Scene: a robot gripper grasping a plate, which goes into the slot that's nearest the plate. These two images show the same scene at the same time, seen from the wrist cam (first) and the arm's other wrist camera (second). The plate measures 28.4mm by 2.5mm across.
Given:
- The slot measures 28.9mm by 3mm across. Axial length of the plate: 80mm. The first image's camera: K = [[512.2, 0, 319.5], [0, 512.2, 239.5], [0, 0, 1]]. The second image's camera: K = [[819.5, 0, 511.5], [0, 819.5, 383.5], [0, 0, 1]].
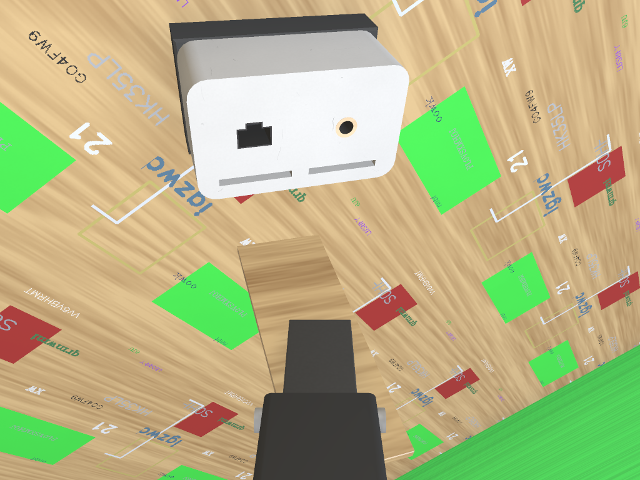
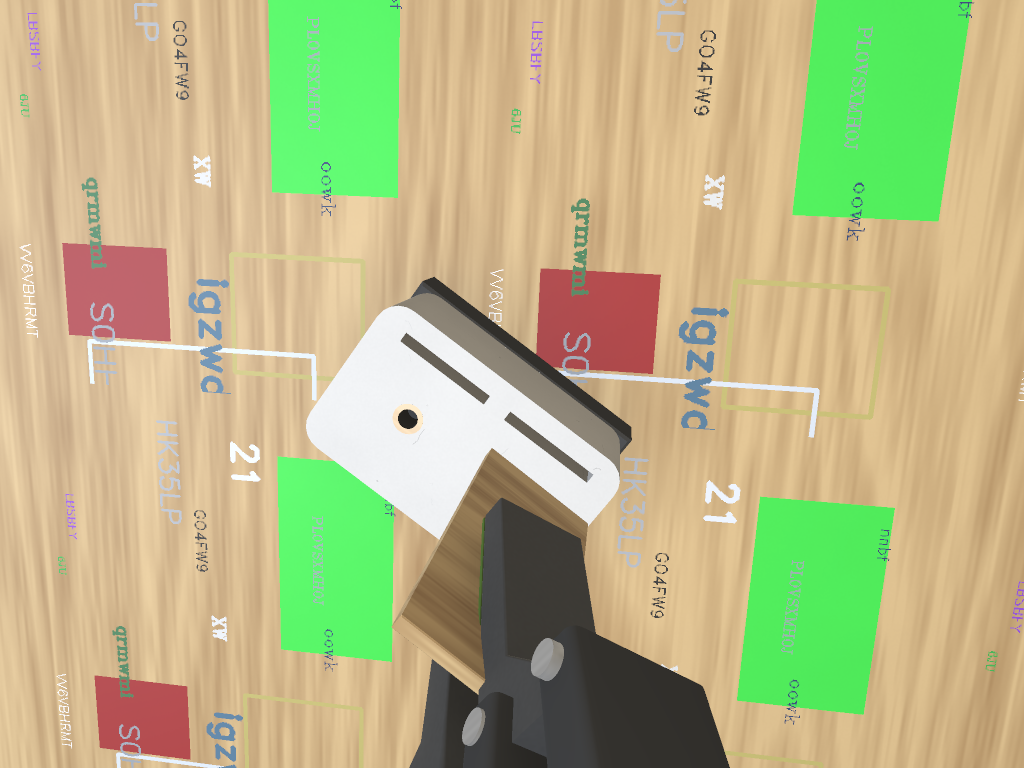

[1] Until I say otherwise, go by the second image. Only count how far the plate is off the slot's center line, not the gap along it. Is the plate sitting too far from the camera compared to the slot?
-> No
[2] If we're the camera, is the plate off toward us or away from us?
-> toward us
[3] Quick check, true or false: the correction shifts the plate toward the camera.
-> False
